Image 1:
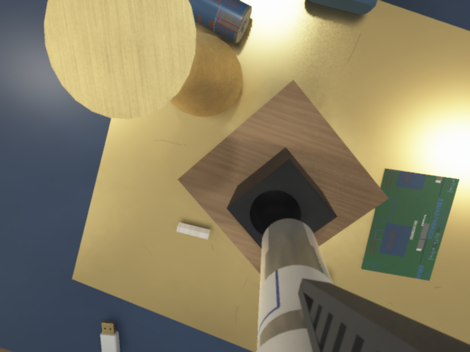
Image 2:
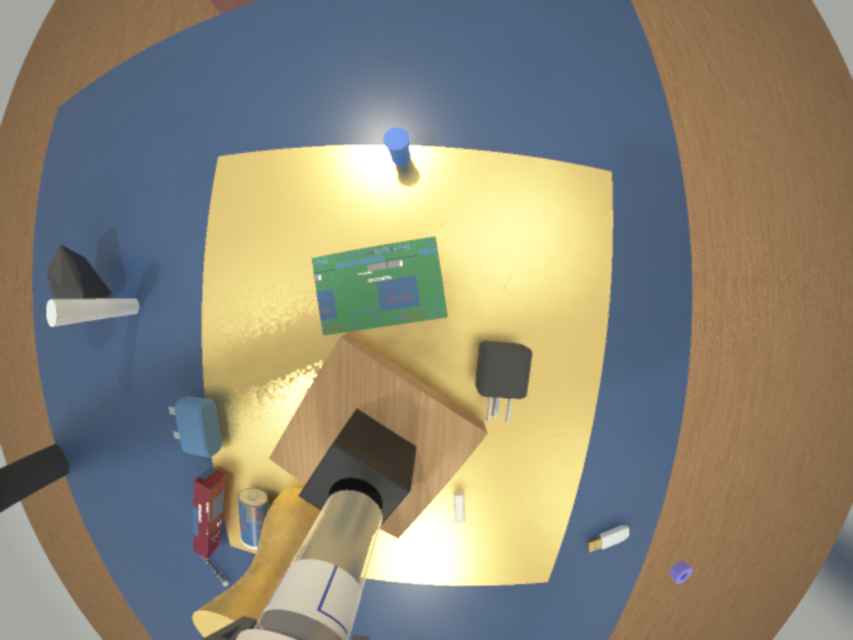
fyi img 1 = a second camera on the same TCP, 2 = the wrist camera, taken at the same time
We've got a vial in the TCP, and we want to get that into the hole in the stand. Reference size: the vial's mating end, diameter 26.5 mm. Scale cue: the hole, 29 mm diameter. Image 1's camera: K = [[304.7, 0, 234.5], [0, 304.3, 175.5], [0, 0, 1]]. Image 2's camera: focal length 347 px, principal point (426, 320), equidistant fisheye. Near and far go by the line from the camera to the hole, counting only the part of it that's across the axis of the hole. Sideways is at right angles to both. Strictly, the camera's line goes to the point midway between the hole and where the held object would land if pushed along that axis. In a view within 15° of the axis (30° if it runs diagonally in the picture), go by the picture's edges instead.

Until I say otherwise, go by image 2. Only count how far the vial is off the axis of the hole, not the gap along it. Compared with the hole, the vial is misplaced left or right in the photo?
Right
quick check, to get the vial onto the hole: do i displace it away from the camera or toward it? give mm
away from the camera, 9.5 mm
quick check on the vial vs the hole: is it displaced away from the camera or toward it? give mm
toward the camera, 9.5 mm
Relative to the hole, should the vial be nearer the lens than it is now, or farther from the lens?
Farther
